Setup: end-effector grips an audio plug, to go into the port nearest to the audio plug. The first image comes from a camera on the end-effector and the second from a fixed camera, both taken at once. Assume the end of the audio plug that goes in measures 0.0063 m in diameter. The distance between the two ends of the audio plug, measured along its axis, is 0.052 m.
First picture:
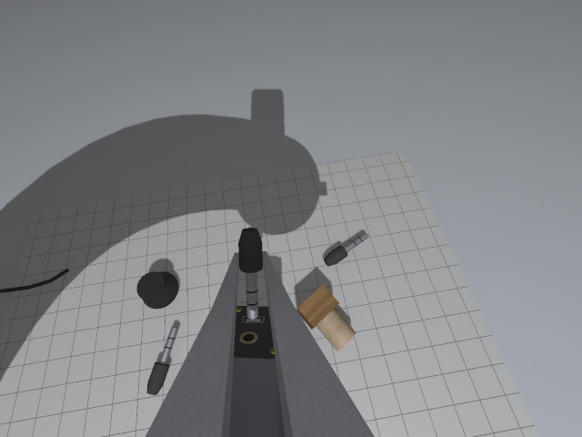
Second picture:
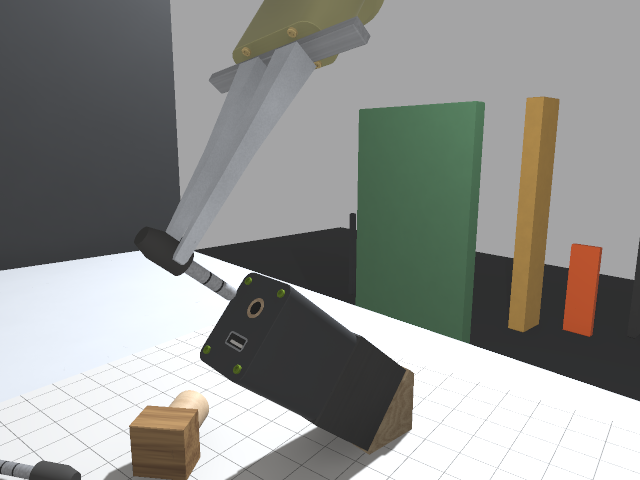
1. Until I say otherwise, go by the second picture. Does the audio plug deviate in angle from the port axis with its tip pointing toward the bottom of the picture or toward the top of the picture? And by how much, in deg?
0 degrees

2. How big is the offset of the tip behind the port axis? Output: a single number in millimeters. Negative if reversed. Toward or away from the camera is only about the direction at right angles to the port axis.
3

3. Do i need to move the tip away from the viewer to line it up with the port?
no

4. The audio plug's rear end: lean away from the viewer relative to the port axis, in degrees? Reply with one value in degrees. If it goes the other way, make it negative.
0
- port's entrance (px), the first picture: (248, 337)
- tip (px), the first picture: (252, 317)
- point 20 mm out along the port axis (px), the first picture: (247, 306)
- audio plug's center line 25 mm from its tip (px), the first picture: (251, 276)
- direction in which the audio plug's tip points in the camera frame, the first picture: [0.01, 0.98, 0.22]
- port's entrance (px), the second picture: (255, 308)
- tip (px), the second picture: (232, 295)
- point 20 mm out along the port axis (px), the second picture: (225, 288)
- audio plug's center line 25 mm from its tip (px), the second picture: (192, 268)
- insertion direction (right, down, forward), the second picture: [0.58, 0.53, 0.62]
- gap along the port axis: 13 mm
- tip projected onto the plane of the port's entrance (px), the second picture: (251, 307)
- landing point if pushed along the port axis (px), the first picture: (253, 337)
